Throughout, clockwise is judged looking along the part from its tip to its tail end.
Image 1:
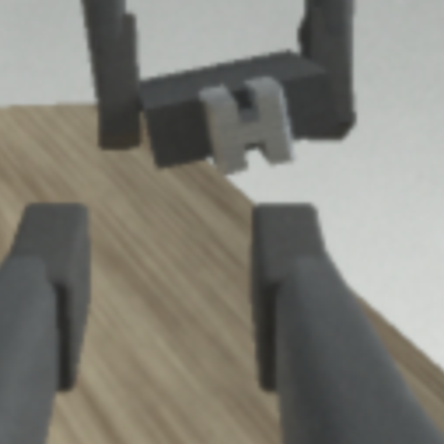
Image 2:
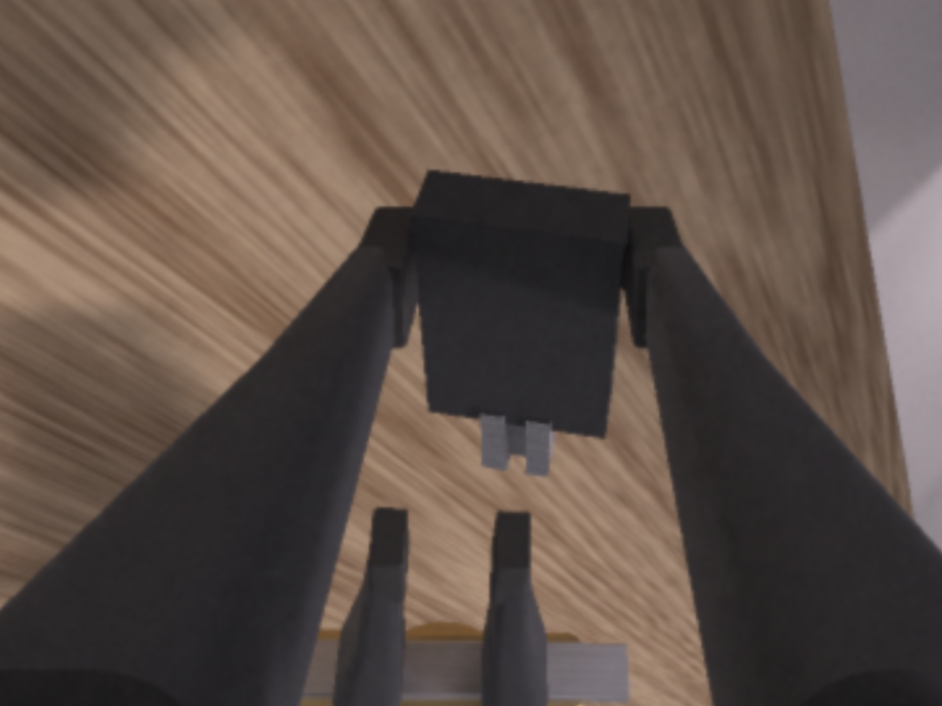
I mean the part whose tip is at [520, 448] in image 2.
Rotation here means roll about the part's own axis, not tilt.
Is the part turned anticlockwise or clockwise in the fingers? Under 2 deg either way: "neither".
anticlockwise
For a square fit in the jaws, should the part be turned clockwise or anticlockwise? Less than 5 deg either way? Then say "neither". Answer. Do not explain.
clockwise
